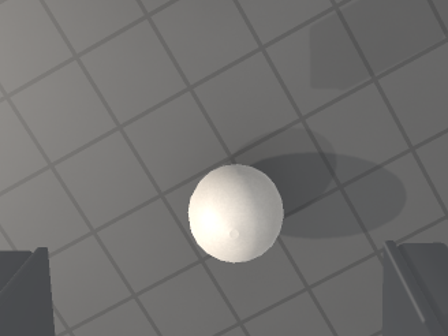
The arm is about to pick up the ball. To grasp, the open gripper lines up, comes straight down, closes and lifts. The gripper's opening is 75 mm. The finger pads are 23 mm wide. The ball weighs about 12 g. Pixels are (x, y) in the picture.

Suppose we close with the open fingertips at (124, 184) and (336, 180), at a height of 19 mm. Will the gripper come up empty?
No
